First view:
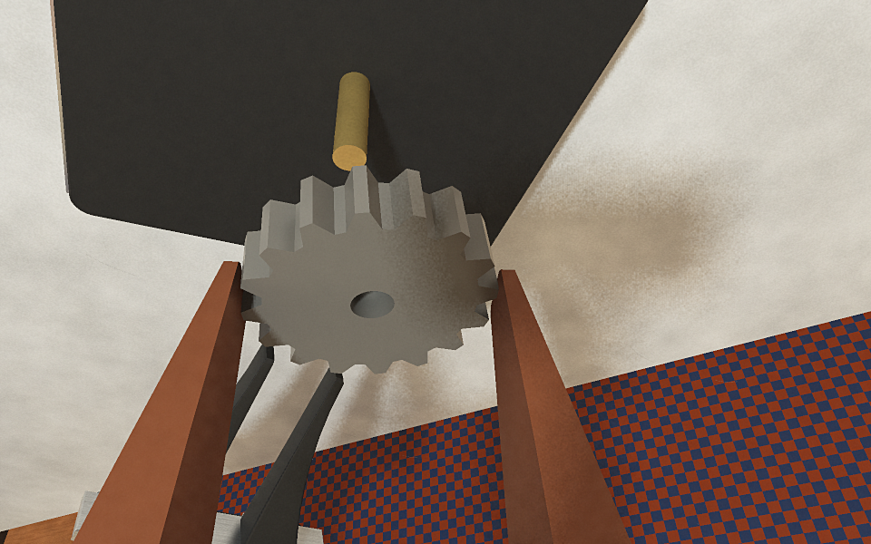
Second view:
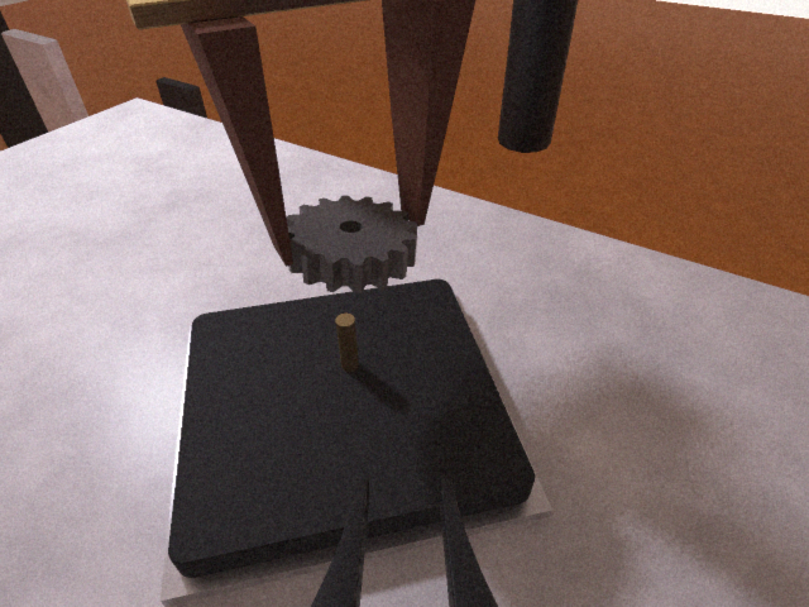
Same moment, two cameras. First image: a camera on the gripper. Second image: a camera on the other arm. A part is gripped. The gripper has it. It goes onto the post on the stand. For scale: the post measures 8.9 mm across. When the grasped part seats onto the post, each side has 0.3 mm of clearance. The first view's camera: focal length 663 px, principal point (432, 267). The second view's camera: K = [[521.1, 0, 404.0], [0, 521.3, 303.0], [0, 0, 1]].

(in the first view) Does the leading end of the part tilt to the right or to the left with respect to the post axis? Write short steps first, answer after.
Leading end at (369, 259)
10 mm back along its center line: (371, 292)
If it were straight, that would be at (367, 293)
The difference has a component of 3.6 px to the right
At about 4.57 px/mm, that's 3.6 / 4.57 = 0.8 mm
Its back end leans asin(0.8 / 10) = 5° that way, so its leading end points to the left
=> Left
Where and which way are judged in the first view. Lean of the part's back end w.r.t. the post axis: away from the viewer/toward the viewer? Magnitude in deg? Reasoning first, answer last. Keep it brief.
Leading end at (369, 259)
10 mm back along its center line: (371, 292)
If it were straight, that would be at (367, 293)
The difference has a component of 1.0 px toward the viewer
At about 2.76 px/mm, that's 1.0 / 2.76 = 0.4 mm
Its back end leans asin(0.4 / 10) = 2° that way, so its leading end points away from the viewer
=> 2° toward
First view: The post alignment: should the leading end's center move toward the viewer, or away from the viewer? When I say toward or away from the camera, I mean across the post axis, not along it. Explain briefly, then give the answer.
The first view: leading end at (369, 259), post at (349, 158)
The second view: leading end at (351, 254), post at (345, 319)
Let g be the gap along the axis, d the offset away from the first view's camera, and s the offset to the right in the first view
s ≈ 6.2 mm
In the first view it looks 22.4 mm out along the axis: 0.66 g + 0.75 d - 0.02 s = 22.4
In the second view it looks 27.6 mm out along the axis: 0.72 g - 0.66 d + 0.19 s = 27.6
Solving: g = 35.5 mm, d = -1.3 mm
=> Away
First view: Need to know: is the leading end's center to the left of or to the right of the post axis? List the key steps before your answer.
Leading end at (369, 259), post at (349, 158)
Gap along the axis ≈ 35.5 mm
Pushed straight on, it lands at (373, 156)
Its miss has a component of 23.8 px to the right
Scale that way ≈ 3.82 px/mm
Offset = 23.8 / 3.82 = 6.2 mm
=> Right
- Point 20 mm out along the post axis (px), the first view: (345, 212)
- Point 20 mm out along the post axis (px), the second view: (341, 287)
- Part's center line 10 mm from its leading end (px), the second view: (351, 233)
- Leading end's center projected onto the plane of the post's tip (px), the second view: (356, 314)
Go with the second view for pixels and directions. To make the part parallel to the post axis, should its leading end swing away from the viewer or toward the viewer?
Away
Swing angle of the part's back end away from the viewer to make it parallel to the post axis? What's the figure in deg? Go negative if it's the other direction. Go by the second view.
-3
